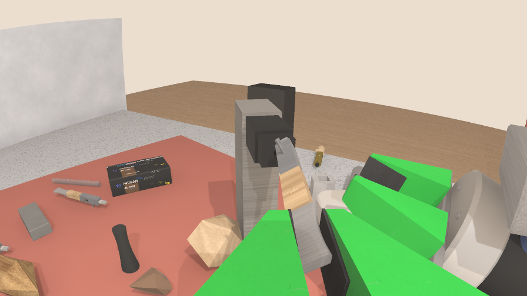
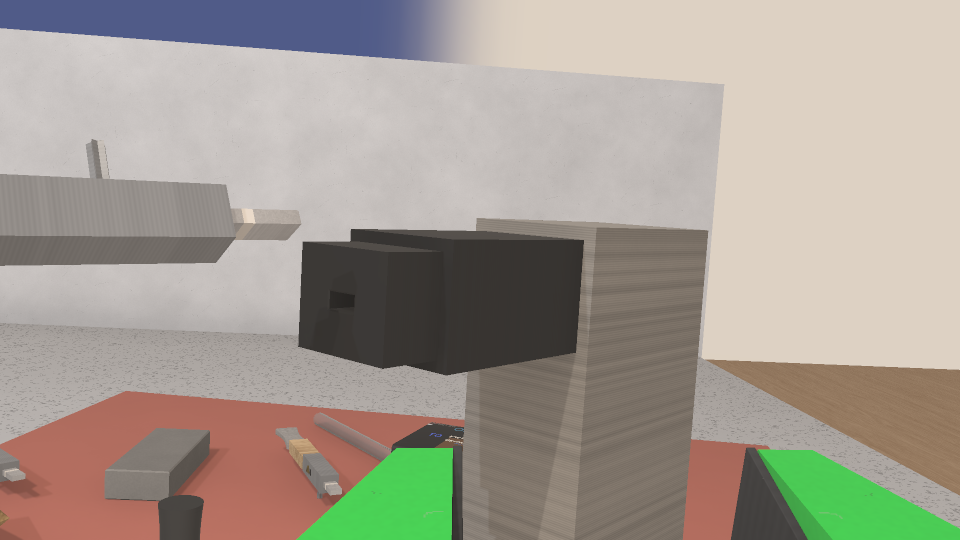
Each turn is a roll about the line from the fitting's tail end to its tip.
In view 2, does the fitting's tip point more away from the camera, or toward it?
away
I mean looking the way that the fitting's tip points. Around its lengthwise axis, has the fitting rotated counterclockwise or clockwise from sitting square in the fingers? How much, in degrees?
counterclockwise, 30.1°
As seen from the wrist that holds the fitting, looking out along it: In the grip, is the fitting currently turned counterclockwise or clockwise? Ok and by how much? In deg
counterclockwise, 30.1°
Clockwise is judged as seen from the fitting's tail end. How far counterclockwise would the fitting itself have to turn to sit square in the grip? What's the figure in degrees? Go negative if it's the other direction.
-30.1
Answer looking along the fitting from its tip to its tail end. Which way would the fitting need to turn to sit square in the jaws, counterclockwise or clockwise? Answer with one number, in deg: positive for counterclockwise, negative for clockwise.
30.1
